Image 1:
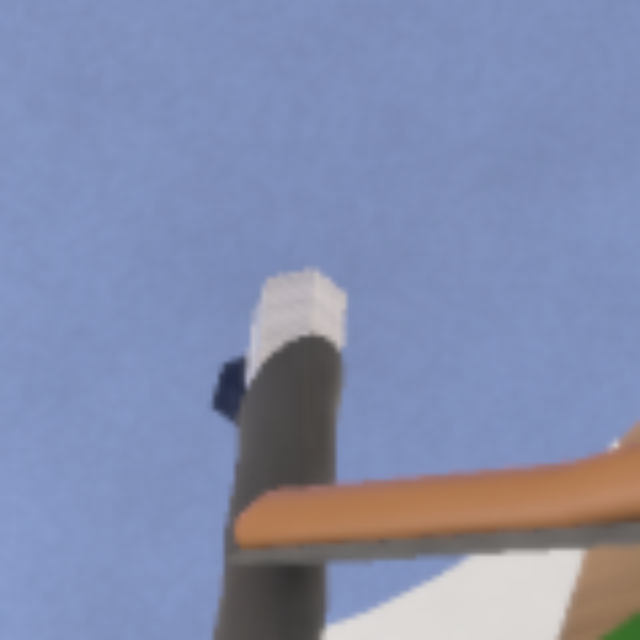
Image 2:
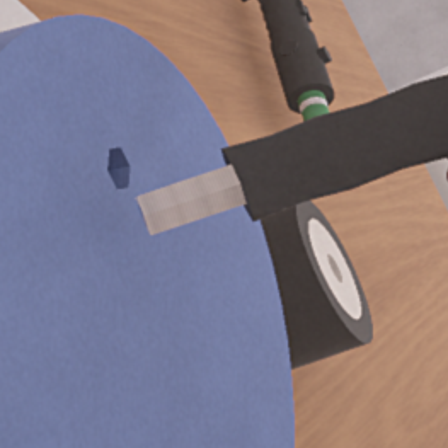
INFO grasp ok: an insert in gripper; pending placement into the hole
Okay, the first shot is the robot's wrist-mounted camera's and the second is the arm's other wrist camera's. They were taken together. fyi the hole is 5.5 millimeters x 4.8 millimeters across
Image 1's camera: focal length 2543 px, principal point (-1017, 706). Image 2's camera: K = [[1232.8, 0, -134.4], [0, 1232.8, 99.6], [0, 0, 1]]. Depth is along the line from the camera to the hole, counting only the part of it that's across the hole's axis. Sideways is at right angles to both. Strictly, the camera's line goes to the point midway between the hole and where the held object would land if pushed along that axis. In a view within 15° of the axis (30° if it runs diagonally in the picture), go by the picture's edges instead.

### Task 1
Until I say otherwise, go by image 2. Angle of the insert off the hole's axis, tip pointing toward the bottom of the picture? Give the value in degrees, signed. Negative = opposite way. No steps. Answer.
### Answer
9.8
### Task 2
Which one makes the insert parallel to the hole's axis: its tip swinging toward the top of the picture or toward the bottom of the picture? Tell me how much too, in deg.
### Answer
9.8 degrees up
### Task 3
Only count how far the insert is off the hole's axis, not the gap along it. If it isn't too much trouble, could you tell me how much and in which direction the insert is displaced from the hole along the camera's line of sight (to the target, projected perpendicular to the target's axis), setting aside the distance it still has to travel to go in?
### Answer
2.8 mm toward the camera
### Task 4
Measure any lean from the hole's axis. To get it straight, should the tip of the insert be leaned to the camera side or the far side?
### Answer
Lean it 31.5° to the far side.
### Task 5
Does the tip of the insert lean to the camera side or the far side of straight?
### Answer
It leans to the camera side, by 31.5°.
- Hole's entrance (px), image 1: (253, 388)
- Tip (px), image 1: (299, 301)
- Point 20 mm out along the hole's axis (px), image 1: (421, 476)
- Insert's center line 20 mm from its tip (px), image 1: (280, 495)
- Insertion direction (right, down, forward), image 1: [-0.01, -0.36, 0.93]
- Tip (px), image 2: (142, 216)
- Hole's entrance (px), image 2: (119, 168)
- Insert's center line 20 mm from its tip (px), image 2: (319, 157)
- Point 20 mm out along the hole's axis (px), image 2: (287, 139)
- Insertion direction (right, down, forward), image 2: [-0.75, 0.19, 0.64]
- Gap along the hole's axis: 3.4 mm
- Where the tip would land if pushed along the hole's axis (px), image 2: (116, 219)
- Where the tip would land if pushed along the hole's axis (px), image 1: (273, 290)
